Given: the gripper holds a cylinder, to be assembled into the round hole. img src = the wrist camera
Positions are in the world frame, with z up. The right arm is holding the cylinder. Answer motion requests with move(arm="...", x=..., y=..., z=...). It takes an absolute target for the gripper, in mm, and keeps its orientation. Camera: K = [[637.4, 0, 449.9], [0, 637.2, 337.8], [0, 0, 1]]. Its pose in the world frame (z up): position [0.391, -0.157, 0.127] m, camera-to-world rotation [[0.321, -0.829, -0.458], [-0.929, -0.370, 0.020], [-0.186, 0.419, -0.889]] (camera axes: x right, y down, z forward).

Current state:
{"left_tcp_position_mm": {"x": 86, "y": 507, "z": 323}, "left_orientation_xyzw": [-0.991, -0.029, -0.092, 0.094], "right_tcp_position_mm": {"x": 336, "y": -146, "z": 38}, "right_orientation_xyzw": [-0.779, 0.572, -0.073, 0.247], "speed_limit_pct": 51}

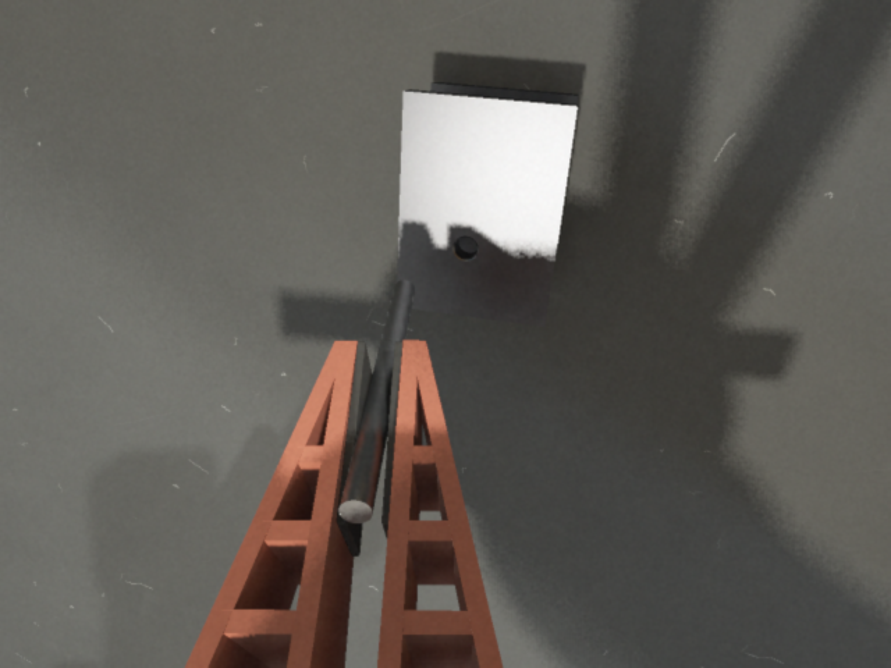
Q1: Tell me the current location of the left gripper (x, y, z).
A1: {"x": 86, "y": 507, "z": 323}
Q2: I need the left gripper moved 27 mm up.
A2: move(arm="left", x=86, y=507, z=350)
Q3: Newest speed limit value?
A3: 51%
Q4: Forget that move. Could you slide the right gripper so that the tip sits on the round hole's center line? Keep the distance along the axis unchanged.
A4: move(arm="right", x=344, y=-154, z=38)
